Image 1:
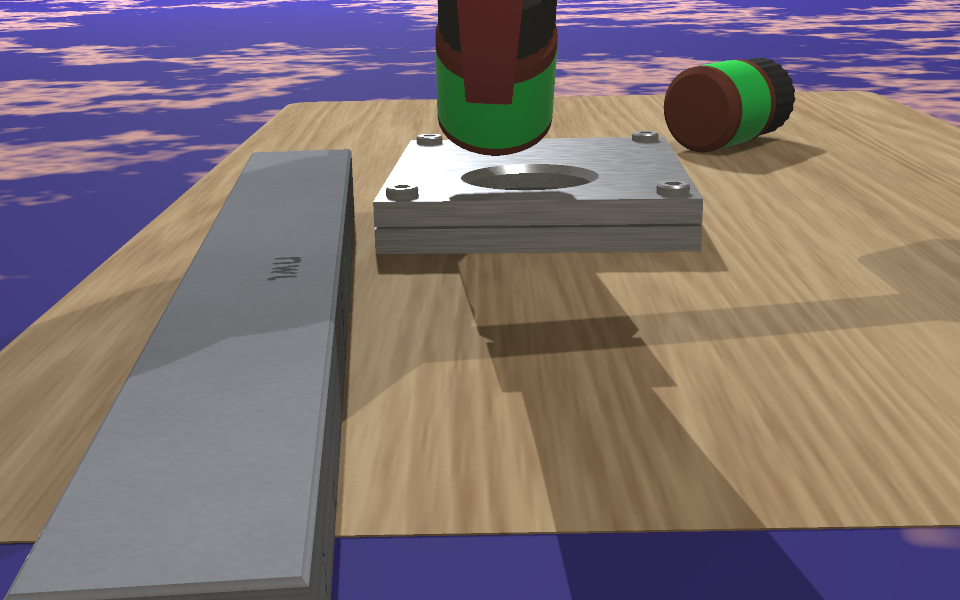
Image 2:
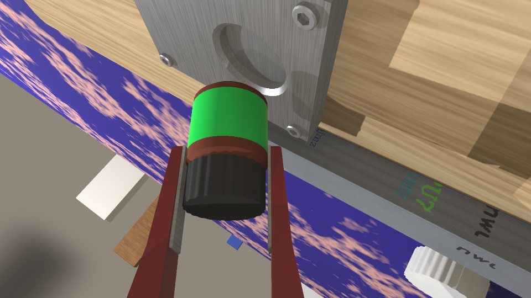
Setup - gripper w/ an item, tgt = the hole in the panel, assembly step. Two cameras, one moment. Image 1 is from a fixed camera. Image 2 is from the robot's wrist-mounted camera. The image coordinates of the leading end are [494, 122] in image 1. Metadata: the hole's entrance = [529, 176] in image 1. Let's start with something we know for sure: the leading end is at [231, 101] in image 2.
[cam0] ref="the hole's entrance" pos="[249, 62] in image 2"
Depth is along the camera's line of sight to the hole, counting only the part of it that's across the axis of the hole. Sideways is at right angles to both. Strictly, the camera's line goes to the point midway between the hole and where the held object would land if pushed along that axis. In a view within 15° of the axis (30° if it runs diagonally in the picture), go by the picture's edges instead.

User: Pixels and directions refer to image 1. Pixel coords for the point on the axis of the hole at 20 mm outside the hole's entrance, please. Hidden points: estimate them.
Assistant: [528, 86]
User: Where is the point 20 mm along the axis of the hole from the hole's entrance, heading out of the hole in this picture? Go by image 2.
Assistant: [213, 104]
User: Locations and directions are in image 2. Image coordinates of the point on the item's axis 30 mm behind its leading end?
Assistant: [226, 181]
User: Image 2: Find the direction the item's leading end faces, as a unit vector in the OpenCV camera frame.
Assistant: [0.00, -0.88, 0.48]
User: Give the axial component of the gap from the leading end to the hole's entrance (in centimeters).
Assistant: 1.23 cm
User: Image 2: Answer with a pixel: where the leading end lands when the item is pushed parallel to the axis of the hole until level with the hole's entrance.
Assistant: [251, 77]
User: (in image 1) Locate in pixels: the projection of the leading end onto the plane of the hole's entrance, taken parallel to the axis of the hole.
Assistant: [495, 177]
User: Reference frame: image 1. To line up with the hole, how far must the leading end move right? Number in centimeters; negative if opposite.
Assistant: 0.76
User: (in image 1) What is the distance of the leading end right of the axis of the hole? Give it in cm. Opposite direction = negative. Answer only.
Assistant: -0.76
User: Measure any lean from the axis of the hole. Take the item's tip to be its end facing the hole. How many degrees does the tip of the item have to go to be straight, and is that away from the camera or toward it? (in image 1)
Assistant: 34°, toward the camera
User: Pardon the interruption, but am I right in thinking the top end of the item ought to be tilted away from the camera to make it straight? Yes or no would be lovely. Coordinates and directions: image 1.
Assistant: Yes
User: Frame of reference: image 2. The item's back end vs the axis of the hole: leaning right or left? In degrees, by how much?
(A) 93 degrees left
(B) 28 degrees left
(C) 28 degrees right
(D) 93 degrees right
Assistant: C
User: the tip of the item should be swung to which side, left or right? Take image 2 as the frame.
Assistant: right
